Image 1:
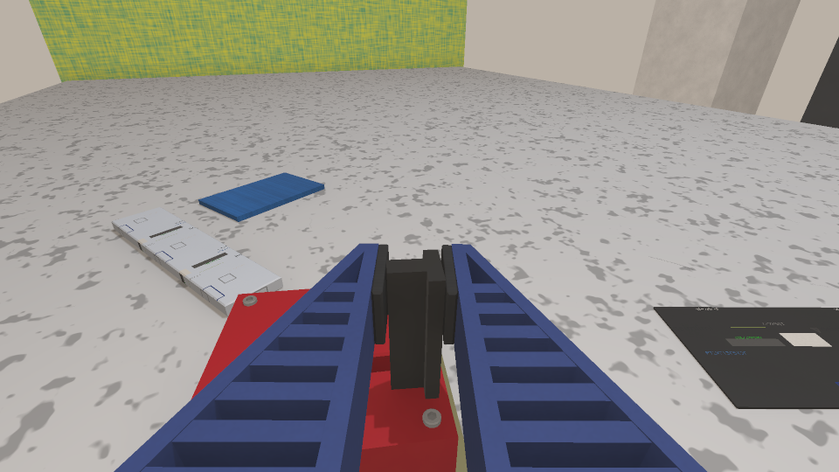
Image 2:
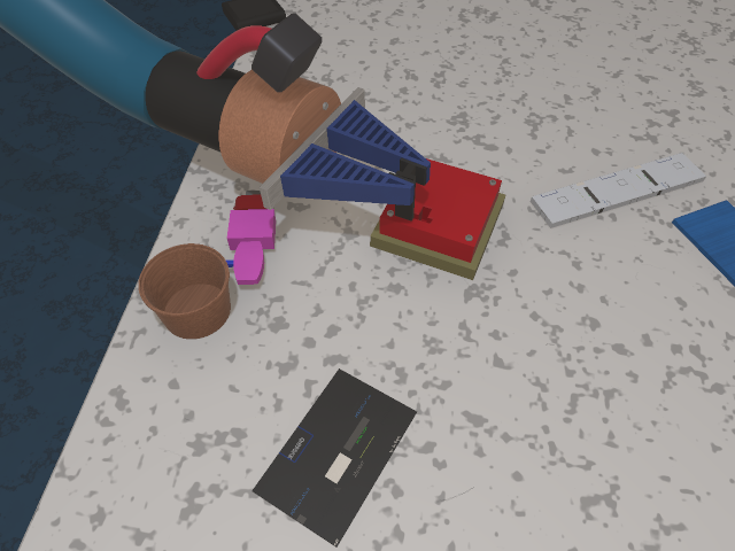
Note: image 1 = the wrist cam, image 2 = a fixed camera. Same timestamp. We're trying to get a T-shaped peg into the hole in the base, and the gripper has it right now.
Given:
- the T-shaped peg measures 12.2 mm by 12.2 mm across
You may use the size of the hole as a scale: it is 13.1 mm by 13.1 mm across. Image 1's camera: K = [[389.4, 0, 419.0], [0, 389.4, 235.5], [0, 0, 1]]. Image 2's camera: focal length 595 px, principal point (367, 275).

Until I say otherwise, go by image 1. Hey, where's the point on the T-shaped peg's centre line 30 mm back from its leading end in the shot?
(414, 292)

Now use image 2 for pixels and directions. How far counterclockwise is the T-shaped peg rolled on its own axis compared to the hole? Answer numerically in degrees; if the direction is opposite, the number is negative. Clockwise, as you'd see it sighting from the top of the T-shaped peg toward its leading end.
-3

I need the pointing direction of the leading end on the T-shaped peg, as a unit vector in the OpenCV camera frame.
[0.03, 0.61, 0.79]

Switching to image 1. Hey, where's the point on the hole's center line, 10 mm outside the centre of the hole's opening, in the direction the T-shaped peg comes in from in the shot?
(387, 335)

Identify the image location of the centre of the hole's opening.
(388, 361)

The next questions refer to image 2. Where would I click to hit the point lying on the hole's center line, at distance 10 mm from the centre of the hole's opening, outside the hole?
(425, 203)

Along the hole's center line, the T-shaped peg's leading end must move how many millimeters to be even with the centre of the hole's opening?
2.6 mm

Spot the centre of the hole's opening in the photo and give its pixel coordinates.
(424, 213)

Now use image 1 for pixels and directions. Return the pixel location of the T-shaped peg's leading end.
(413, 380)

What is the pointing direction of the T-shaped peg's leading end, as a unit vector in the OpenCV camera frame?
[-0.01, 0.86, 0.50]

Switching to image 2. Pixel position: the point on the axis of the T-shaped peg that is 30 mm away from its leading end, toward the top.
(407, 179)

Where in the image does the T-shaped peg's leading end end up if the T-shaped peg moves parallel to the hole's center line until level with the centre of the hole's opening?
(406, 215)

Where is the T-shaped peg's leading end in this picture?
(406, 212)

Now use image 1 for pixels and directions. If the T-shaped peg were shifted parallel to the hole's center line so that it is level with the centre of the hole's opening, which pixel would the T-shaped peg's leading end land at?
(413, 387)

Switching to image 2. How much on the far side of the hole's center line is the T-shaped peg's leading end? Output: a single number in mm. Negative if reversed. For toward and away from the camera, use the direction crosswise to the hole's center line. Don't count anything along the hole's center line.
-3.1

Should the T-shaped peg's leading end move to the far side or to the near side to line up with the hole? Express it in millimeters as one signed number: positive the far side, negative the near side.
3.1
